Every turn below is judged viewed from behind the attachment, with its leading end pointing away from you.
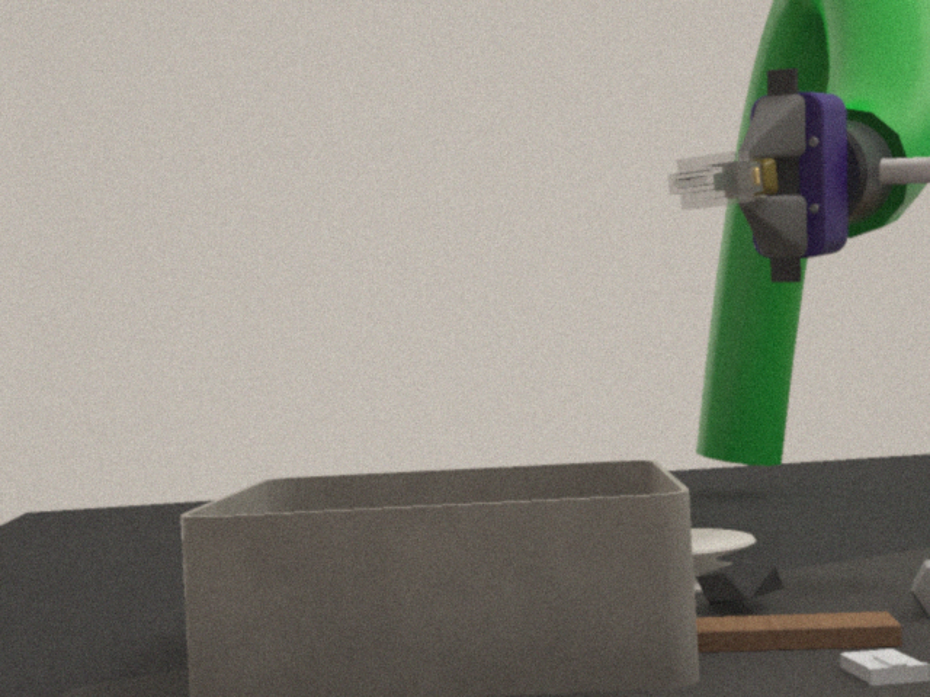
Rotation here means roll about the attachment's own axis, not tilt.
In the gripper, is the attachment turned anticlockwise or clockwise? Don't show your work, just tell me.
clockwise
